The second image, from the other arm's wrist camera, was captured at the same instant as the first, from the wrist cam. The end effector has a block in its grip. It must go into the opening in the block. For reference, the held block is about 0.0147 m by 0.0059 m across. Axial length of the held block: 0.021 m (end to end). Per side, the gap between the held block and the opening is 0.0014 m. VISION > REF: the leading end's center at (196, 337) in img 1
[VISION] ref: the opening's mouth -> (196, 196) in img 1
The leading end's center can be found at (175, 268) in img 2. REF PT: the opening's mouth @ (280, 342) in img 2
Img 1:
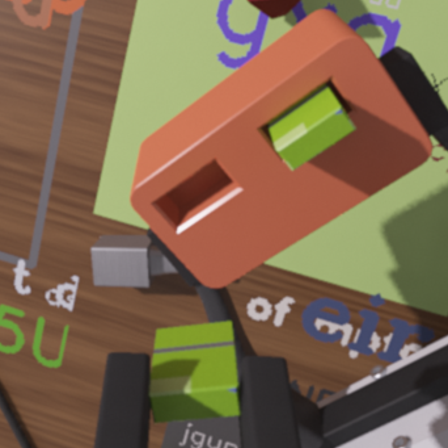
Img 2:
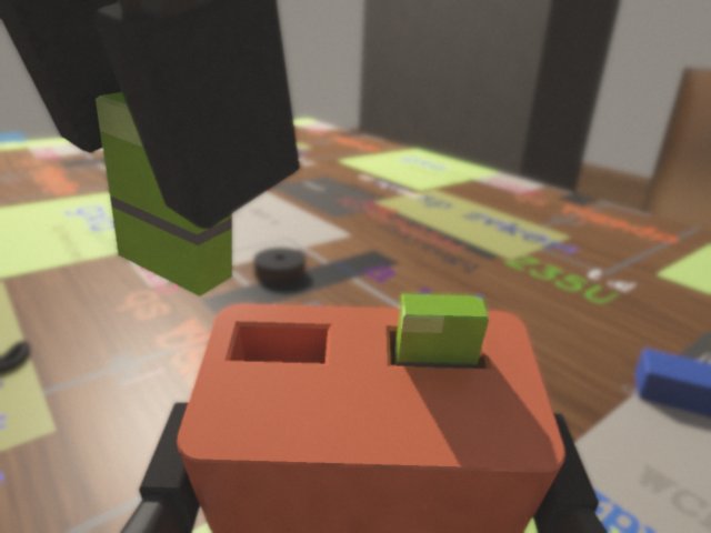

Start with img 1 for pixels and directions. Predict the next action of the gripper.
Swing the block's rear end 10° away from the viewer, pivoting on its leading end. Roll it 30° anticlockwise, as seen from its rear end. Shift the block 16.3 mm toward the viewer. Then guide it straight in.

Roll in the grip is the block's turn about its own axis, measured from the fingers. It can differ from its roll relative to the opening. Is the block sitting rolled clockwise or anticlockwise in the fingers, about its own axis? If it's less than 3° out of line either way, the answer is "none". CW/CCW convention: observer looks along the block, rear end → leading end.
anticlockwise
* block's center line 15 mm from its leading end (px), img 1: (195, 382)
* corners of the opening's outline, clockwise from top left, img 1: (154, 203), (215, 161), (238, 188), (178, 229)
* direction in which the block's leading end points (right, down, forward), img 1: [0.06, -0.29, 0.95]
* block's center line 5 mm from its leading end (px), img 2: (172, 235)
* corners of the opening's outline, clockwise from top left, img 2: (238, 323), (328, 326), (325, 361), (229, 358)
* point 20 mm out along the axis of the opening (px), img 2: (271, 260)
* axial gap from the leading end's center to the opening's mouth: 28.7 mm
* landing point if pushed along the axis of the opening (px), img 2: (210, 397)
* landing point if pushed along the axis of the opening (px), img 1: (195, 256)

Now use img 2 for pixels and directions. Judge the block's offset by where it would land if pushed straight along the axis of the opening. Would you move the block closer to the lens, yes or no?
No

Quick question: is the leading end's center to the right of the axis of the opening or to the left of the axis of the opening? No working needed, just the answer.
left

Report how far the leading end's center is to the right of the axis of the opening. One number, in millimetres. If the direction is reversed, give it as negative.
-13.6
